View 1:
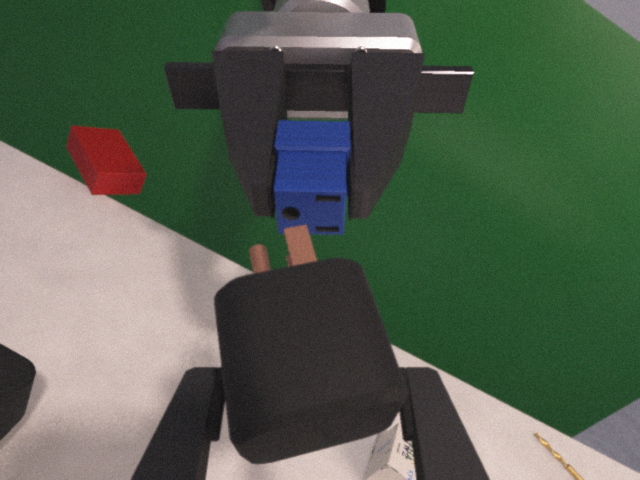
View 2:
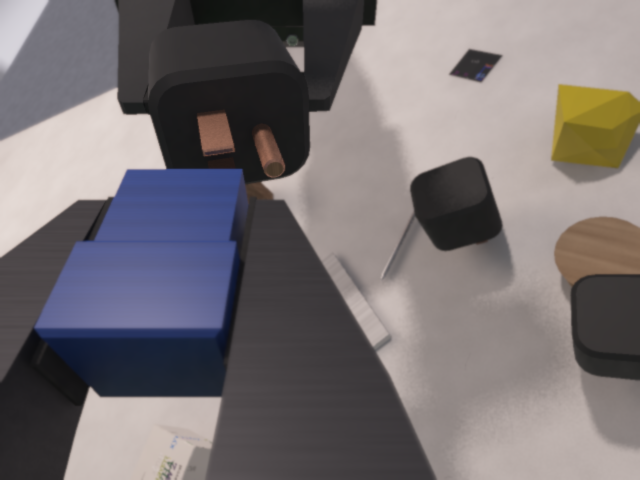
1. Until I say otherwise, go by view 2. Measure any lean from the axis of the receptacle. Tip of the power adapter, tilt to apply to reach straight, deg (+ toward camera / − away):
-10°

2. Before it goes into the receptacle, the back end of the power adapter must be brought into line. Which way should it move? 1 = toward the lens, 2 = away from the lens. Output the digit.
1

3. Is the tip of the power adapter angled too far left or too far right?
Too far right

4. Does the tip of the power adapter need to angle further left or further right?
Further left

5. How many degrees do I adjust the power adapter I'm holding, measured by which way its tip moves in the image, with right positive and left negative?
-13°

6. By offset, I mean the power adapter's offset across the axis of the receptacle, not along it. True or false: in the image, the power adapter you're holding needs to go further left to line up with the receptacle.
True
